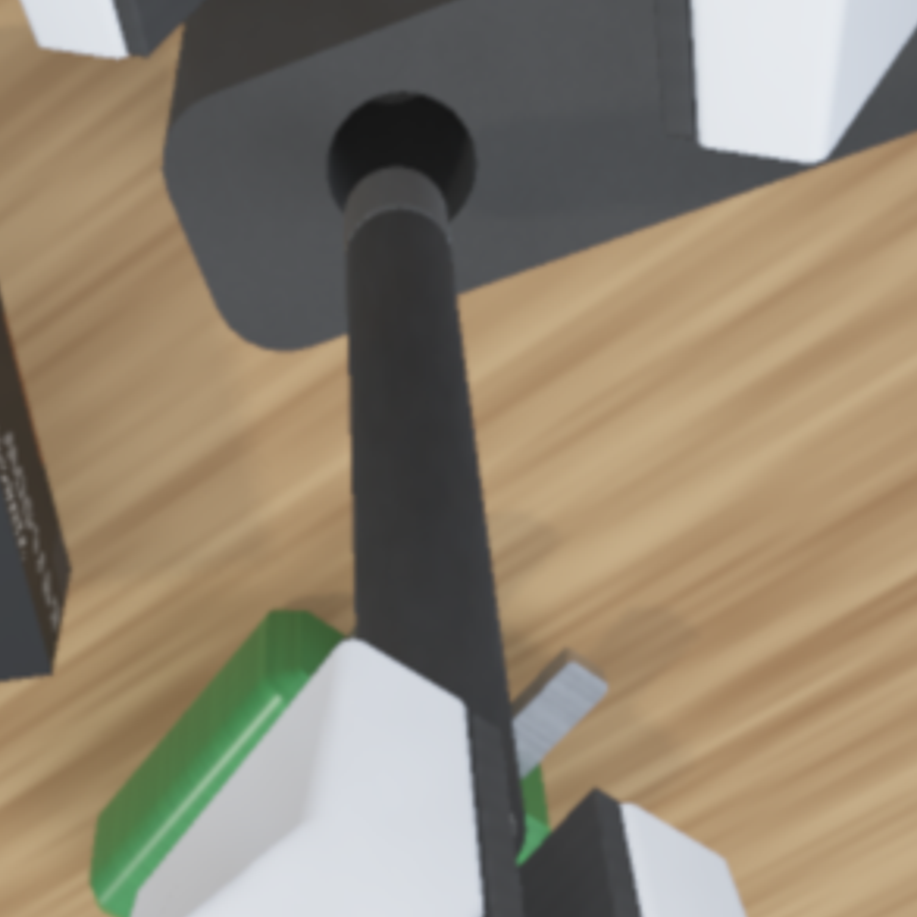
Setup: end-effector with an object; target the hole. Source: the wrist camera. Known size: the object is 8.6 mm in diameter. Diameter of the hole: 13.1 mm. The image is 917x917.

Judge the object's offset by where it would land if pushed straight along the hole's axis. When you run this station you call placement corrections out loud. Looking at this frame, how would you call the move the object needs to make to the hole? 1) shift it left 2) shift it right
2
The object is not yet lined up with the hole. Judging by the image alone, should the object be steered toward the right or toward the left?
Toward the right
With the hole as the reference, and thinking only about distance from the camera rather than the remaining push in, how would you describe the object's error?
Further from the camera than the target
